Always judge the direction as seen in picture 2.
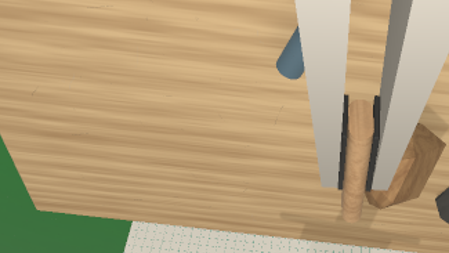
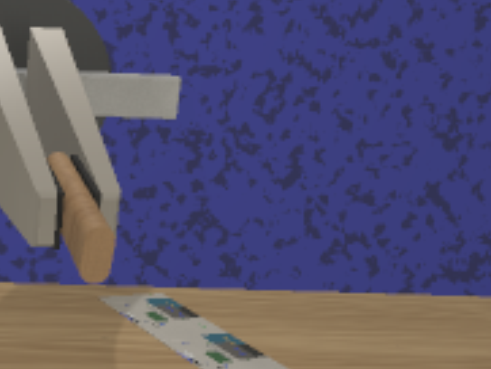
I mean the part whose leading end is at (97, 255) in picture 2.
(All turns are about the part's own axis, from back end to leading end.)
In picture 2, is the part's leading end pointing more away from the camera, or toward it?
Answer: toward
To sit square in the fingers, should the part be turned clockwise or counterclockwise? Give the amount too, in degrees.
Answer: 4 degrees counterclockwise
